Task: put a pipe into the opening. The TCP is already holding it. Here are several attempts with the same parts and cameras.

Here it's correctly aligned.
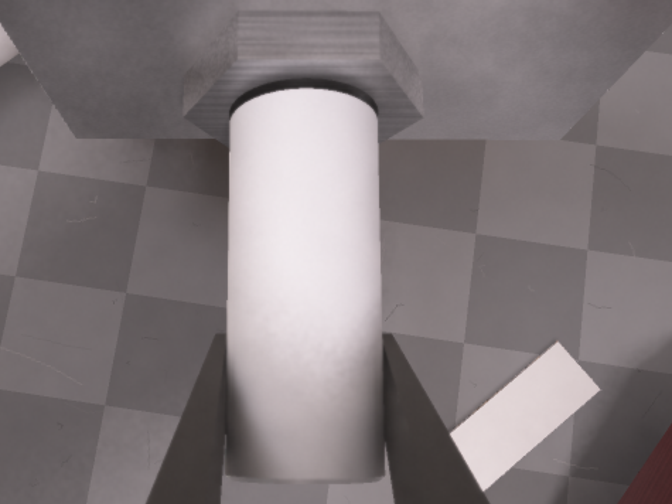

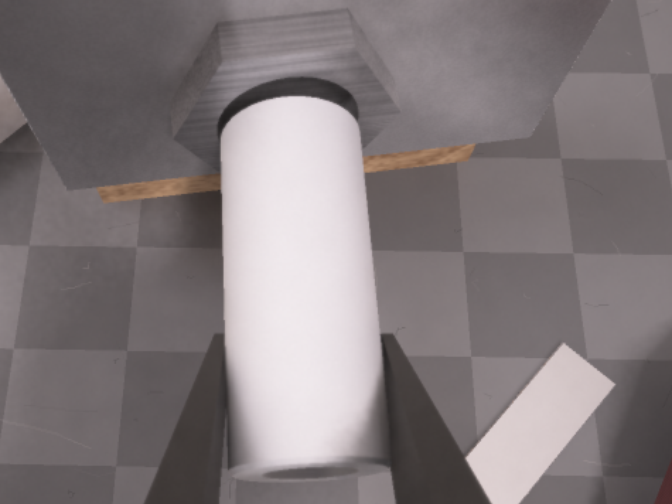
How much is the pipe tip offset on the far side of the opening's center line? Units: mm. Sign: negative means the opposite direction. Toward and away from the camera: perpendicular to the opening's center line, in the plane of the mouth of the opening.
3
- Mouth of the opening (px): (287, 125)
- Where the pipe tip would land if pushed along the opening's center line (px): (288, 132)
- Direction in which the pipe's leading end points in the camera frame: [-0.04, -0.95, 0.32]

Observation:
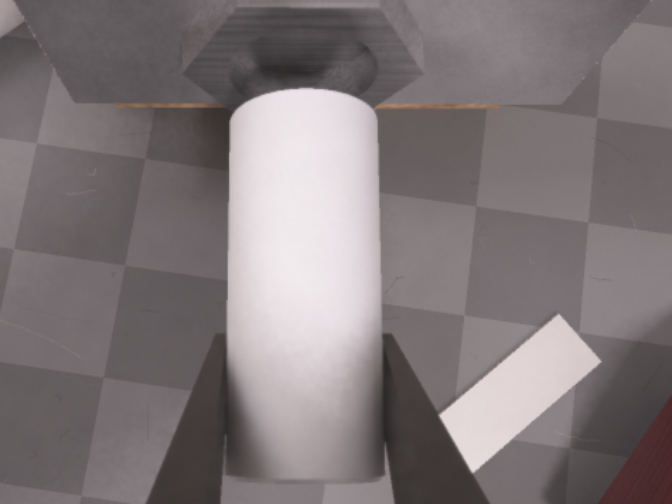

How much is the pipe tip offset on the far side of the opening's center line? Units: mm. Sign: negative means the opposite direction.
2
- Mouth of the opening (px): (302, 74)
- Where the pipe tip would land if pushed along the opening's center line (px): (303, 79)
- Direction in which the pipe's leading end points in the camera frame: [0.00, -0.99, 0.15]

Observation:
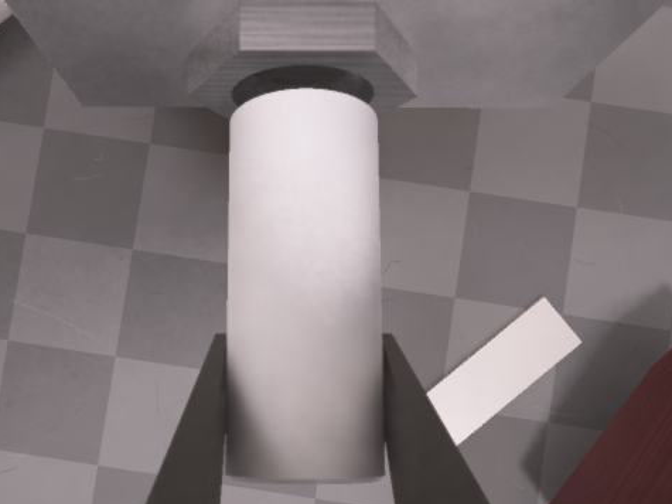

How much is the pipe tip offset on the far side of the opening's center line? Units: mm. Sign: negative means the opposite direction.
-7
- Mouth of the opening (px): (302, 96)
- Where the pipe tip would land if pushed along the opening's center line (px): (303, 84)
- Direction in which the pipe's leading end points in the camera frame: [0.00, -0.99, 0.15]

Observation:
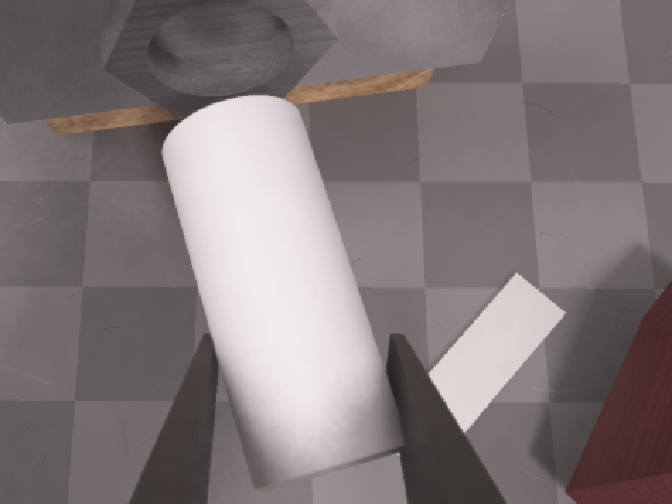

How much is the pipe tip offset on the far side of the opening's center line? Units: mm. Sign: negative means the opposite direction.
5
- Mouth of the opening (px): (221, 54)
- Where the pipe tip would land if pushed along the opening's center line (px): (222, 67)
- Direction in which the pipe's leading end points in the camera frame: [-0.28, -0.94, 0.21]

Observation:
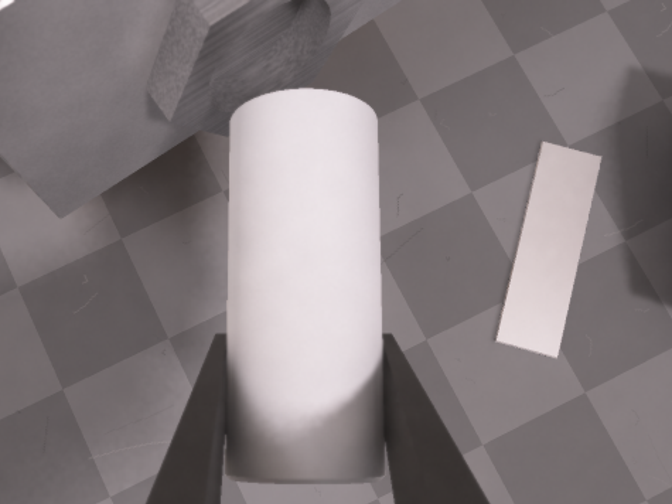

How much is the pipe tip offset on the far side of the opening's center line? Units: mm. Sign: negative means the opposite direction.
1
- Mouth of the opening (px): (270, 58)
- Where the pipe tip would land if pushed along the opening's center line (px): (260, 68)
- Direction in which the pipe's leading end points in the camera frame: [0.00, -0.99, 0.15]

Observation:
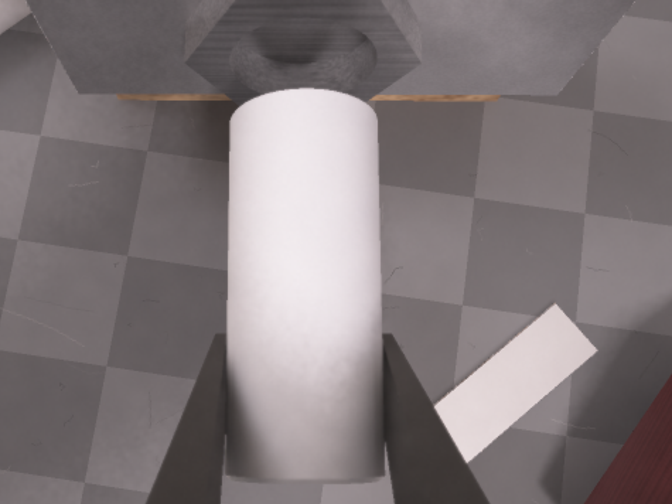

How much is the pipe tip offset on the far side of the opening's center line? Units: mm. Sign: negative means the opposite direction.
0
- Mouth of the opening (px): (303, 63)
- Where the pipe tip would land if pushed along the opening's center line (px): (303, 63)
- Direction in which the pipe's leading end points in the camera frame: [0.00, -0.99, 0.15]

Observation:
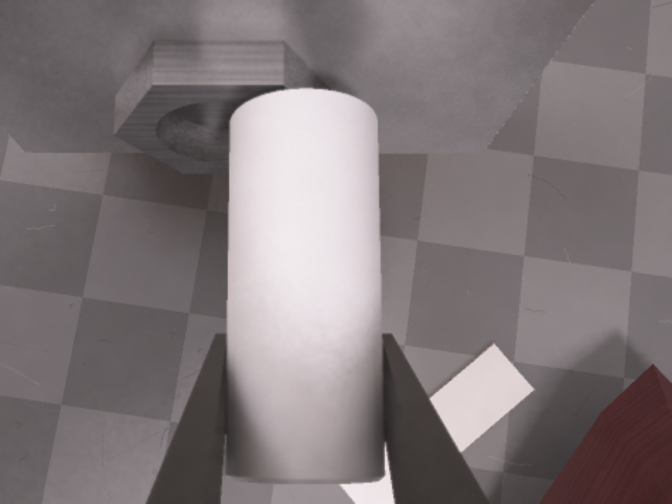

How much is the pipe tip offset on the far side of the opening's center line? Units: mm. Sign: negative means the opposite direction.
-11
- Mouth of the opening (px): (225, 135)
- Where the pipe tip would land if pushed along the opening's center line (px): (303, 114)
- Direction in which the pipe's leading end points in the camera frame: [0.00, -0.99, 0.15]
